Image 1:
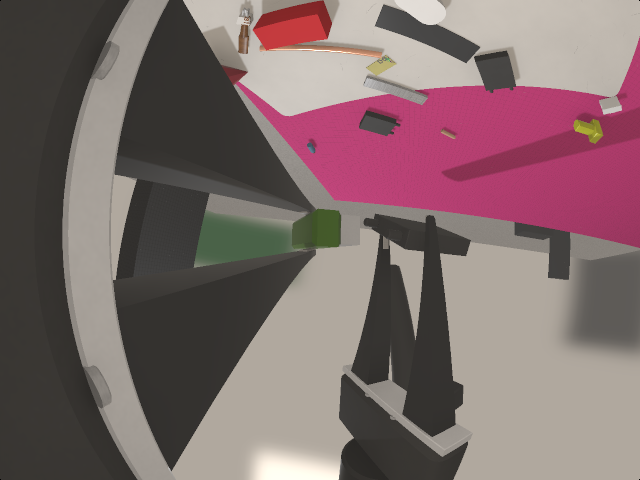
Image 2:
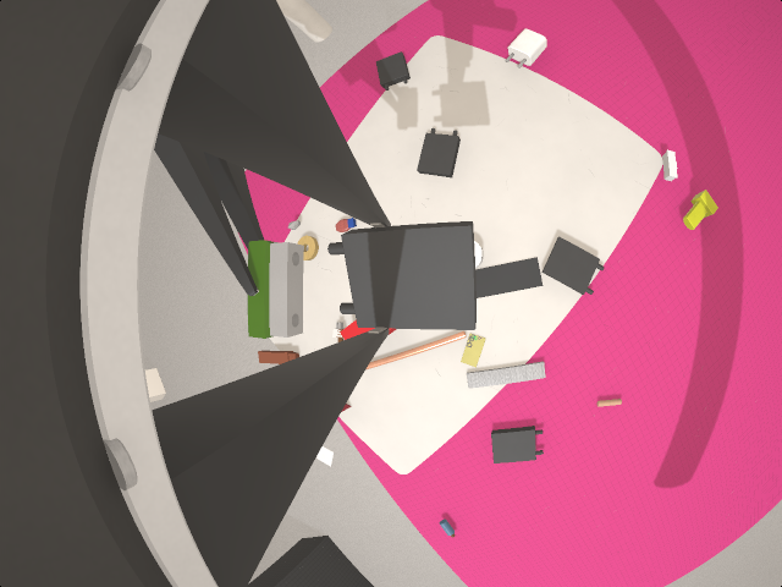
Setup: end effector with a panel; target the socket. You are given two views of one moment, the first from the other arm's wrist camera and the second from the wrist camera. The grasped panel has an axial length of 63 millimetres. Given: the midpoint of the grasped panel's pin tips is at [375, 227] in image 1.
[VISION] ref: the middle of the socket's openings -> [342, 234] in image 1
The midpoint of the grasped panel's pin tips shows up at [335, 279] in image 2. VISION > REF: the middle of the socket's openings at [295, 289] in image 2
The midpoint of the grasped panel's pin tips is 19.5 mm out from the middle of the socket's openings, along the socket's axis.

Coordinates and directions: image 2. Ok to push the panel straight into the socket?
Not yet. Swing the panel's tail end 2 degrees toward the bottom of the picture and 4 degrees to the far side, pivoting on its tip. Roll it 21 degrees clockwise, as seen from its tail end. Move the panel 5 mm toward the bottom of the picture and 5 mm to the near side. Then slide it straight in.

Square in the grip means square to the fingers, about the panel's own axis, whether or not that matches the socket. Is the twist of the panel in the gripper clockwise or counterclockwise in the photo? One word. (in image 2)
counterclockwise

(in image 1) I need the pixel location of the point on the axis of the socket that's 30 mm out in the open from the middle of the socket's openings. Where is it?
[384, 236]

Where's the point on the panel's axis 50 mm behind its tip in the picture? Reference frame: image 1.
[435, 236]

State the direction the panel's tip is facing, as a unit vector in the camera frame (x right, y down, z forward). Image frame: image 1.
[-0.95, -0.11, -0.28]

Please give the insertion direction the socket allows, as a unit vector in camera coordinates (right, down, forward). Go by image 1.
[-0.95, -0.04, -0.32]

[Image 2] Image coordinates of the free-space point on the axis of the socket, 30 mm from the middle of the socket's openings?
[352, 291]

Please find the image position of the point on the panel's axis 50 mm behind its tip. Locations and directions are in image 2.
[443, 276]

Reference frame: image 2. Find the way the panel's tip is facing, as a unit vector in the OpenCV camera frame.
[-0.95, 0.01, 0.31]

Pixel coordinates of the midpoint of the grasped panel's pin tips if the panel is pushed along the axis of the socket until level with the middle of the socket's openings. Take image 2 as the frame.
[300, 279]

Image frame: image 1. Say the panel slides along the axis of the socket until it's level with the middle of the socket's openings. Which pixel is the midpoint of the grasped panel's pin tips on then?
[345, 225]

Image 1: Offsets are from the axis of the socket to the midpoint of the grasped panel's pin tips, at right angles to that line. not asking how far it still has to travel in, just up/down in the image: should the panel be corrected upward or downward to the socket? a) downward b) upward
a

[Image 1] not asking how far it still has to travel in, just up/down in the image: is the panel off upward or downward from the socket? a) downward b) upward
b
